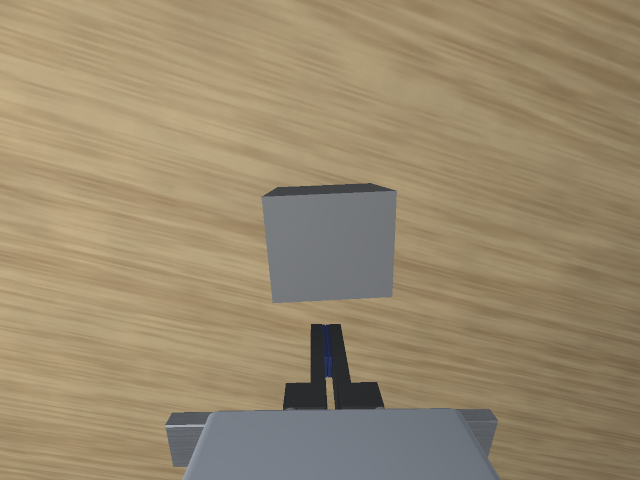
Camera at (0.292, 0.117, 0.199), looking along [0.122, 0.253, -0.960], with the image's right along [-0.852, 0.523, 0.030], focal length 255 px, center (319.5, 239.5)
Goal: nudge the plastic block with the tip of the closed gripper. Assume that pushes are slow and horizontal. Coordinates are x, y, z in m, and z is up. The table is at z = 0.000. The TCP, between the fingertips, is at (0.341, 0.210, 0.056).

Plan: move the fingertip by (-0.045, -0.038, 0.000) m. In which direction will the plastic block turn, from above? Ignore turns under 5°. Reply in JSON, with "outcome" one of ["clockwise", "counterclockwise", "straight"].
{"outcome": "counterclockwise"}

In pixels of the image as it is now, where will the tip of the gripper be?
(357, 252)

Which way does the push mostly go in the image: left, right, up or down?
up

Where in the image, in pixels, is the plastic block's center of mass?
(327, 235)

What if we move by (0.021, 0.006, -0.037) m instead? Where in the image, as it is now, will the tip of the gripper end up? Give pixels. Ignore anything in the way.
(304, 321)

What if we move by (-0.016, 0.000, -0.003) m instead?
(345, 318)

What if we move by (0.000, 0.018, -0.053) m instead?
(333, 310)

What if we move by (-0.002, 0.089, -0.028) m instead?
(379, 386)

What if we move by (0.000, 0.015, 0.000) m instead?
(336, 349)

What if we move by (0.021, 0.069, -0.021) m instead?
(346, 389)

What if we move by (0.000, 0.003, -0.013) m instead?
(326, 323)

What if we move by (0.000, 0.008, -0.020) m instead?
(329, 323)
